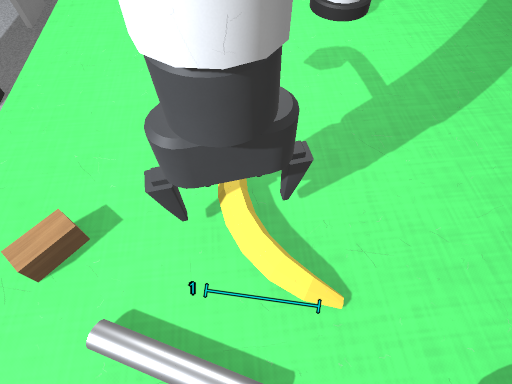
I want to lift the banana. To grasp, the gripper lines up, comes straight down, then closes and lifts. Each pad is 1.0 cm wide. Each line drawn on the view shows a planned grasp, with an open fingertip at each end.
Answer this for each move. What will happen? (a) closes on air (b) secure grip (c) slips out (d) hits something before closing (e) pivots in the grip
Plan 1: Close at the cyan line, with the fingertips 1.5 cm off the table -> a
